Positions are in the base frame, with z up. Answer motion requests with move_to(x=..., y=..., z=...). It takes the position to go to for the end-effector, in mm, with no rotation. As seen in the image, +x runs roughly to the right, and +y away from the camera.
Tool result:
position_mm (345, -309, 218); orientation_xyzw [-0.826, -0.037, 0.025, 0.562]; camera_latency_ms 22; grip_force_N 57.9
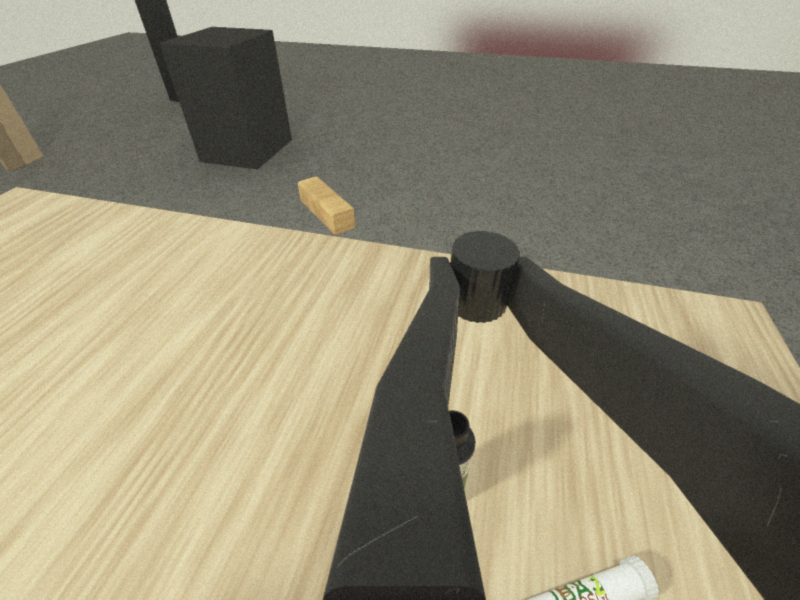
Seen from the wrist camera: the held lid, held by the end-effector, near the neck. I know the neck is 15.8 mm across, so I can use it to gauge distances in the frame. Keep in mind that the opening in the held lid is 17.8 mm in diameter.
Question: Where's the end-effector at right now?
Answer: (345, -309, 218)

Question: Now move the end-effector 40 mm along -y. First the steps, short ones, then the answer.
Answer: Now at (345, -309, 218)
Move by (0, -40, 0)
x: 345 + 0 = 345
y: -309 - 40 = -349
z: 218 + 0 = 218
Answer: move_to(x=345, y=-349, z=218)

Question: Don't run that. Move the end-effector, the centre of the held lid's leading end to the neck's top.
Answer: move_to(x=345, y=-308, z=132)
